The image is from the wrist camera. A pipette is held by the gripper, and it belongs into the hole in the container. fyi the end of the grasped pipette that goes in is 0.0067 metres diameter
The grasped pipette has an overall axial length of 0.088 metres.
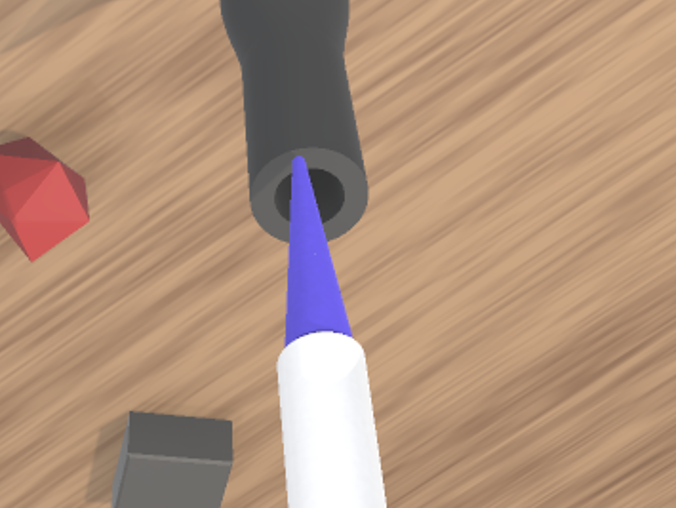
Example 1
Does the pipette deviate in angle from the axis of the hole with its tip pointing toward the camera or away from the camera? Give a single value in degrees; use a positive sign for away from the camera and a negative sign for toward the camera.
-7
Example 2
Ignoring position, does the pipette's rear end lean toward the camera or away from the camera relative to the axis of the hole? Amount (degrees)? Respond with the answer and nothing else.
away, 7°
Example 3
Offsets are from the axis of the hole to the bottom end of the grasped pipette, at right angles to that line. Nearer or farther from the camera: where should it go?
farther
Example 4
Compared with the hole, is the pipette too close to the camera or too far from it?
Too close
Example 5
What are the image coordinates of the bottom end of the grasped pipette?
(298, 161)
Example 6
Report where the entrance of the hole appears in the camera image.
(309, 197)
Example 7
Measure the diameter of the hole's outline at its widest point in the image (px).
71 px
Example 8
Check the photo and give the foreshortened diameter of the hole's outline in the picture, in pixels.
57 px
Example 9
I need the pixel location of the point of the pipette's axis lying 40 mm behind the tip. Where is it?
(331, 450)
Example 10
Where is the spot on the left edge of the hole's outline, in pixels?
(274, 201)
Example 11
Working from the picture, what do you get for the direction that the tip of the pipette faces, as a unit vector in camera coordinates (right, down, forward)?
[-0.19, -0.62, 0.76]
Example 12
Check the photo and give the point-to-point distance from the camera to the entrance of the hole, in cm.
16.0 cm
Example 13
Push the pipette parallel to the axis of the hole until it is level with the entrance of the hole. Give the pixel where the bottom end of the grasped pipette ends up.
(297, 153)
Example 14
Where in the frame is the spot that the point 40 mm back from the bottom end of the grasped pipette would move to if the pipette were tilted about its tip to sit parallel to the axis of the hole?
(328, 411)
